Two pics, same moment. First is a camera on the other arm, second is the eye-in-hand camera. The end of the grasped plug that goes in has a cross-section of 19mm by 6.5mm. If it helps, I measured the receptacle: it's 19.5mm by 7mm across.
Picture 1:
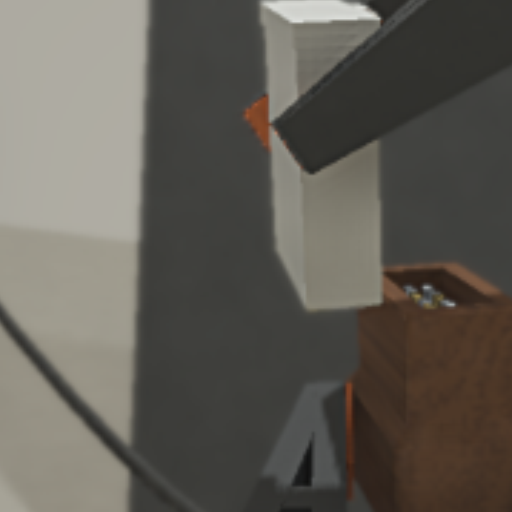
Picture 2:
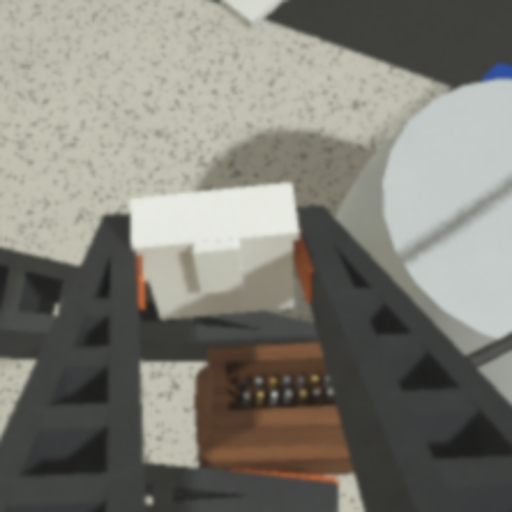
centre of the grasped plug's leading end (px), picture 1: [325, 277]
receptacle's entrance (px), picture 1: [433, 285]
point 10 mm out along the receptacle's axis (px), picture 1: [430, 187]
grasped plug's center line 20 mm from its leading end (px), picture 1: [316, 57]
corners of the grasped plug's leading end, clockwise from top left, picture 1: [276, 252], [340, 247], [382, 306], [306, 313]
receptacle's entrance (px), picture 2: [295, 382]
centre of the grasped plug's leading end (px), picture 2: [225, 293]
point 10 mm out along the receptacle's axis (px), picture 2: [303, 357]
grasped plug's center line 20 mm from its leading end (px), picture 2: [215, 230]
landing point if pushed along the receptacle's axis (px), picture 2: [224, 302]
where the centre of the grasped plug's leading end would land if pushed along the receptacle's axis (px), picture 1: [326, 314]

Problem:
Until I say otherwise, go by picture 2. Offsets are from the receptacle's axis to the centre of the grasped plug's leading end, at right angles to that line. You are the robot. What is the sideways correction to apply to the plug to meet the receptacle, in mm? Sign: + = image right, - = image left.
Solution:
+12.2 mm

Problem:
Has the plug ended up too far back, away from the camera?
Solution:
Yes

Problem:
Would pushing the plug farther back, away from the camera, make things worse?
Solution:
Yes

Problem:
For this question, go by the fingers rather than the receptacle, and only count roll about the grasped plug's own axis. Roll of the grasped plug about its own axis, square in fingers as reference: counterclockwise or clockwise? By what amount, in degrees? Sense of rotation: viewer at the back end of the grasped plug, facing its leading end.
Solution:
0°

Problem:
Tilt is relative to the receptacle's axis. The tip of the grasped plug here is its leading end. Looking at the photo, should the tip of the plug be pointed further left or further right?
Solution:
It should be pointed further left.

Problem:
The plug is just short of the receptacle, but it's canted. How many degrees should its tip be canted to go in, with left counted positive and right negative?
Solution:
+6°

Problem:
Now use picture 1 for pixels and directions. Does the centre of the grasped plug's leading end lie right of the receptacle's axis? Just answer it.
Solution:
no

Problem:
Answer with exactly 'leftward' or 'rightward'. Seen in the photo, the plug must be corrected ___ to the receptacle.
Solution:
rightward

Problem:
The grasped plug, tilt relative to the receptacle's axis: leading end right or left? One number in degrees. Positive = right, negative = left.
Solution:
-1
